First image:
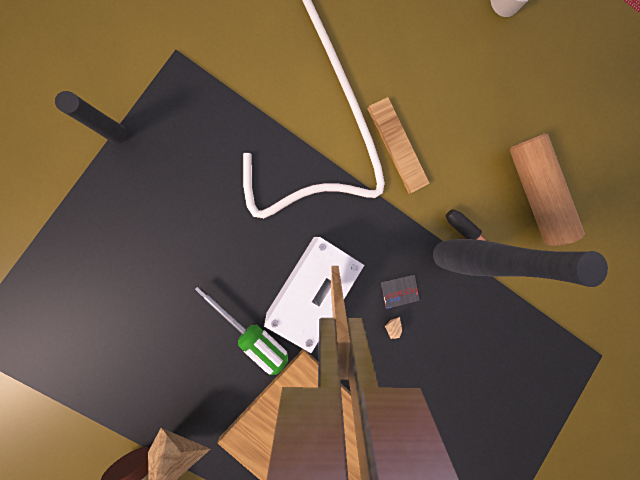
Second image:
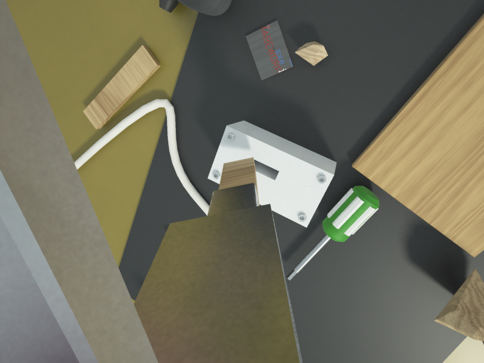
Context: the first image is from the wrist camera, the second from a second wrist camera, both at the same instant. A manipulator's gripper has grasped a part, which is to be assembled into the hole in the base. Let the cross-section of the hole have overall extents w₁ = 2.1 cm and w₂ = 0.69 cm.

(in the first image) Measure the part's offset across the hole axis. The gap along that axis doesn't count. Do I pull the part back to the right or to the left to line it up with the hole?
left
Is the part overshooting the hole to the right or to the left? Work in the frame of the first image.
right
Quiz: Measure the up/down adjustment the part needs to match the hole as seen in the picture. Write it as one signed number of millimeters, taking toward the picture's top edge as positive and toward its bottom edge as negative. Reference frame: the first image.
-12 mm
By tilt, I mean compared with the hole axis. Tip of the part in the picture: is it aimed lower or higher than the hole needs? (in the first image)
higher
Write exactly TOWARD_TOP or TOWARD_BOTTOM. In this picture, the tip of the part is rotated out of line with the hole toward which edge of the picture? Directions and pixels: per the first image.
TOWARD_TOP
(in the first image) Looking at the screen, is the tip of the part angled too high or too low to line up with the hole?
Too high
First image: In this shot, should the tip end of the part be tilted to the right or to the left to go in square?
It should be tilted to the left.
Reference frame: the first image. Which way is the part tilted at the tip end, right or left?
Right
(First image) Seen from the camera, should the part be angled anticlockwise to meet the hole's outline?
No
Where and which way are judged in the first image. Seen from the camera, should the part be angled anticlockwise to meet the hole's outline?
No
